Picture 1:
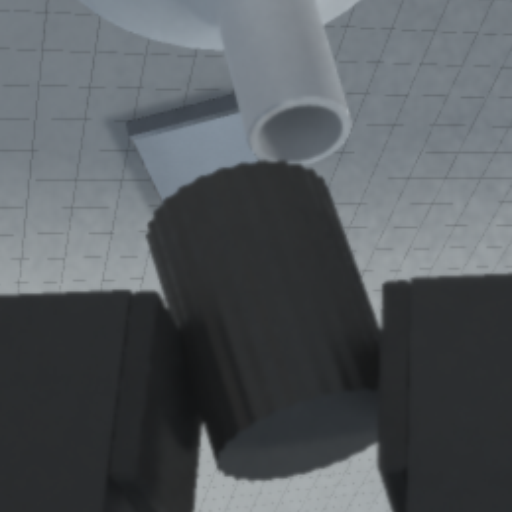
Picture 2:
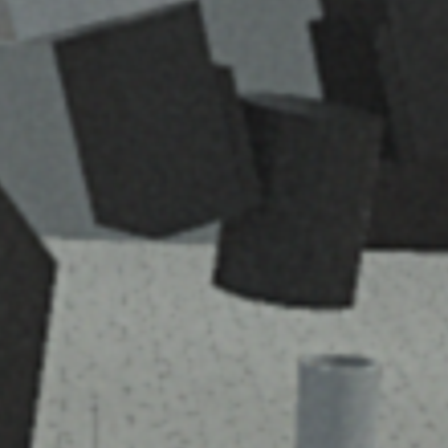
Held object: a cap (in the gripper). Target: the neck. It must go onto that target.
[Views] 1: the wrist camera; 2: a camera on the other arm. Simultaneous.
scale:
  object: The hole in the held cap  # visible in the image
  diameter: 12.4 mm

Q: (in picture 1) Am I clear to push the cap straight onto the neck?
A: No. Tilt the cap's rear end 4° to the left and 5° nearer to the camera, pivoting on its leading end. Shift the cap 0.77 cm to the right and 0.13 cm further from the camera. Then push it straight on.
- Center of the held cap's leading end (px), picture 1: (239, 216)
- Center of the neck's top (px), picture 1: (300, 134)
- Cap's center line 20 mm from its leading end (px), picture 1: (301, 401)
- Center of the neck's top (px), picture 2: (340, 361)
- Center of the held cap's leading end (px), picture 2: (283, 292)
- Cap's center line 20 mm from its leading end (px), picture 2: (308, 135)
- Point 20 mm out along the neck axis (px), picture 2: (349, 205)
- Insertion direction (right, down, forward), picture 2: [-0.08, 0.98, 0.17]
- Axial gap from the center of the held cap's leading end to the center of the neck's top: 0.88 cm
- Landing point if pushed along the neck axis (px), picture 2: (280, 362)
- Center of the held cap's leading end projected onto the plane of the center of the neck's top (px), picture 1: (221, 143)
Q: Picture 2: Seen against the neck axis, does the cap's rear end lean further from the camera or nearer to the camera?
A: Nearer
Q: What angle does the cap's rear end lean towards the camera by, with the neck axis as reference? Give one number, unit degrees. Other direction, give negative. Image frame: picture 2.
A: 2
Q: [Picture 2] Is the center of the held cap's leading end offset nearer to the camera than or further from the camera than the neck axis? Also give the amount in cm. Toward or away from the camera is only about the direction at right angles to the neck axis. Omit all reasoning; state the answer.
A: Nearer, 0.23 cm
